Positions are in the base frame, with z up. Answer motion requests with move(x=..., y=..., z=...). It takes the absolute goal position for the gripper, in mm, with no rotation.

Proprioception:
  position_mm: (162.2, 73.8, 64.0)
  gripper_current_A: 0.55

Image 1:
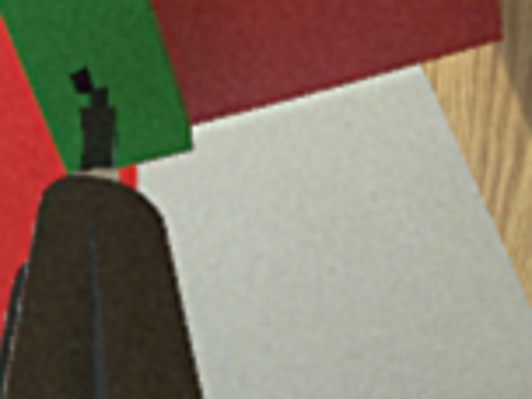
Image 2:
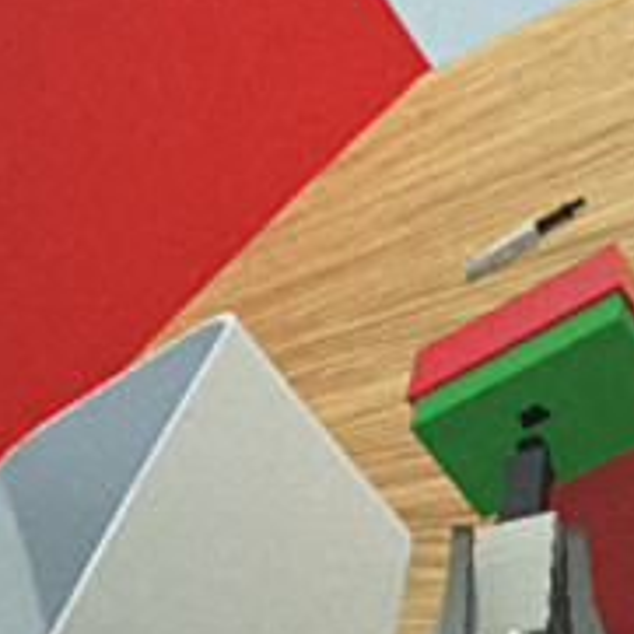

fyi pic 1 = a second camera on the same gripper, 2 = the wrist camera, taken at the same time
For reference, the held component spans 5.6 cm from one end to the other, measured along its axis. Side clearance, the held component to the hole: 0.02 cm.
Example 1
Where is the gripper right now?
(162.2, 73.8, 64.0)
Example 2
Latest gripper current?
0.55 A
